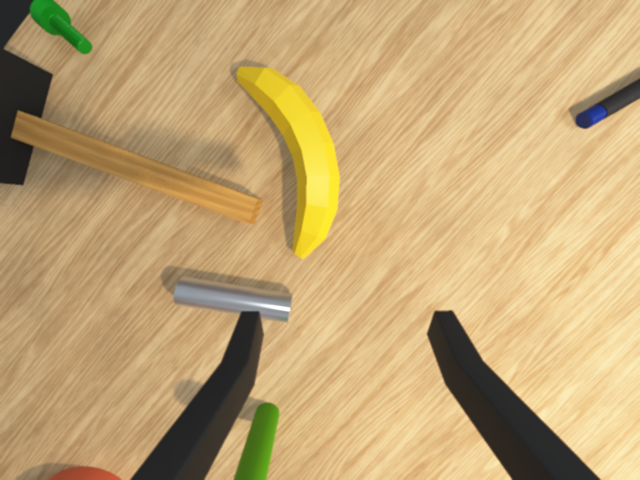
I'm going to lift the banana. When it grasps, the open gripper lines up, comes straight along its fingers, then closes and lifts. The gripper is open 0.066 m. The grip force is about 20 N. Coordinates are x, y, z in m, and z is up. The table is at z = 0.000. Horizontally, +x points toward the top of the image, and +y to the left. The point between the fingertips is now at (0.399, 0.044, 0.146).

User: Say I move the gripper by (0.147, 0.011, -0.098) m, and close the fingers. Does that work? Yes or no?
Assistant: No
